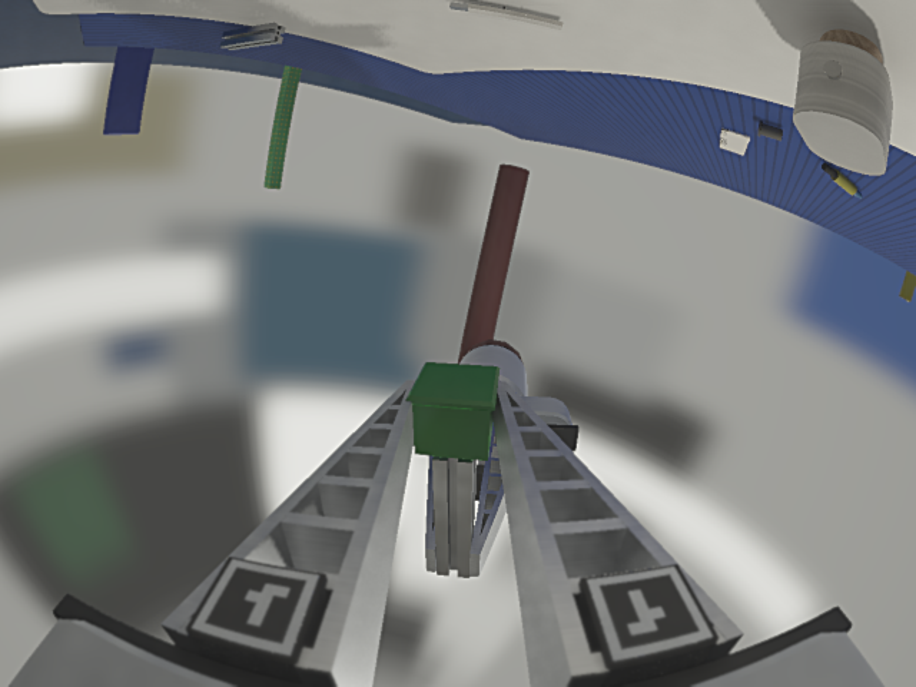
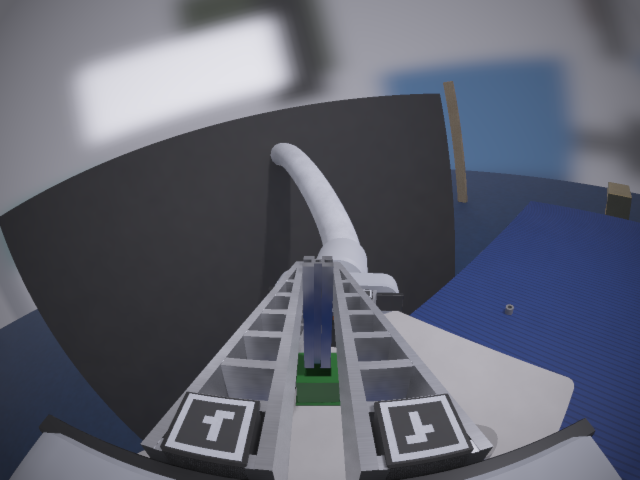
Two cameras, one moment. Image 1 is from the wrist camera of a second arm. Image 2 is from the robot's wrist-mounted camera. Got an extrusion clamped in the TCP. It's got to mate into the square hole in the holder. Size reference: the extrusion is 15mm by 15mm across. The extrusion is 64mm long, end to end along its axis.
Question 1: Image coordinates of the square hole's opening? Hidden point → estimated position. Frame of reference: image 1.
(456, 437)

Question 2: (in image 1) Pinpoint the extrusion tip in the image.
(455, 451)

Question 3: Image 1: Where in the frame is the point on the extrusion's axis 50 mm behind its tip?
(455, 544)

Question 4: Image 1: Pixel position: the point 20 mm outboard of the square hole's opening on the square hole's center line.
(456, 477)

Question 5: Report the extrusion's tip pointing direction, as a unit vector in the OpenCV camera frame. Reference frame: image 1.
[0.00, -0.96, -0.27]

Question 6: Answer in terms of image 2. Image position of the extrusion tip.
(317, 359)

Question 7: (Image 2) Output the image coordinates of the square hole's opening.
(318, 366)

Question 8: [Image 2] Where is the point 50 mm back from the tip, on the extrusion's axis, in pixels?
(317, 286)

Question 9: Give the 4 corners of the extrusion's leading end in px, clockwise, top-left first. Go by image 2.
(305, 351), (329, 352), (330, 367), (304, 367)

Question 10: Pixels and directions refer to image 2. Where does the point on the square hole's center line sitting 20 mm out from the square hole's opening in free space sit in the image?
(317, 344)

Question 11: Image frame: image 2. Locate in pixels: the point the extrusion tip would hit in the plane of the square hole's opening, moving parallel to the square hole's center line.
(317, 366)

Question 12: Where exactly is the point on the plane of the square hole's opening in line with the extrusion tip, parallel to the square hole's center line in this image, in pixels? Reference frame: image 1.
(455, 437)

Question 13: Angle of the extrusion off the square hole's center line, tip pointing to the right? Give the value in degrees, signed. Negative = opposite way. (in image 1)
0.0

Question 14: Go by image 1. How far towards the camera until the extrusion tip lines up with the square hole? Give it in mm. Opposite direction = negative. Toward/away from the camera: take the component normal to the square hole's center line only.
-0.1

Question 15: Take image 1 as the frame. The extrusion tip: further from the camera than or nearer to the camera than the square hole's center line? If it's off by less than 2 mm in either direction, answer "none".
none

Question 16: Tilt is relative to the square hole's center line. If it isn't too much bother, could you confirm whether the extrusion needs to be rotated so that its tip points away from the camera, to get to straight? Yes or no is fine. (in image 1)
No

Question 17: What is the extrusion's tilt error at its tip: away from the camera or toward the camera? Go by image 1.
The tip is off by 6.3° away from the camera.

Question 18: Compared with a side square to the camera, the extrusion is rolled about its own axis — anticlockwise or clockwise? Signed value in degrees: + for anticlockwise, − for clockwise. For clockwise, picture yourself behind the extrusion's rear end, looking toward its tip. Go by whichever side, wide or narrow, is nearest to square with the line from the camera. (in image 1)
8.8

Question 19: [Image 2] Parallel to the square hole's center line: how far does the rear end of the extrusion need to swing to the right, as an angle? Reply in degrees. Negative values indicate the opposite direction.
-1.0

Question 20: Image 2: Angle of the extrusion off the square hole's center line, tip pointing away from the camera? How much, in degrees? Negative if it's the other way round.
-6.2
